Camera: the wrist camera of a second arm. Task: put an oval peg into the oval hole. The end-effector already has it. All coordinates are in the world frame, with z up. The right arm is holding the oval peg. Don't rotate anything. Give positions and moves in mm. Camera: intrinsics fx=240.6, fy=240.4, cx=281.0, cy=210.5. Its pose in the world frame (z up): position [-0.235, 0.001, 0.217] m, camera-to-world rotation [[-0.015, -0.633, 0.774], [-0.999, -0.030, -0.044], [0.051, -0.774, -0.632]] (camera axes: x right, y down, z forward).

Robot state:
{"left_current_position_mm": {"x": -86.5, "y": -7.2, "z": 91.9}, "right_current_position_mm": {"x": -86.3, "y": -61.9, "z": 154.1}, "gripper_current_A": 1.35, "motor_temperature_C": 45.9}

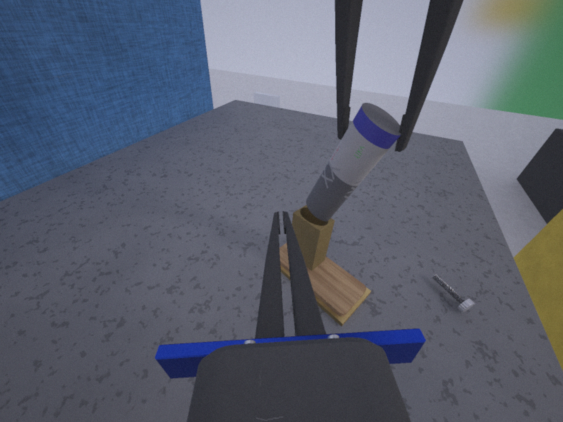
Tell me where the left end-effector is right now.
{"x": -86.5, "y": -7.2, "z": 91.9}
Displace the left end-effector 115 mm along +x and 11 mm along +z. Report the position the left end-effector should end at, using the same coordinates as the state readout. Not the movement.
{"x": 28.5, "y": -7.2, "z": 102.9}
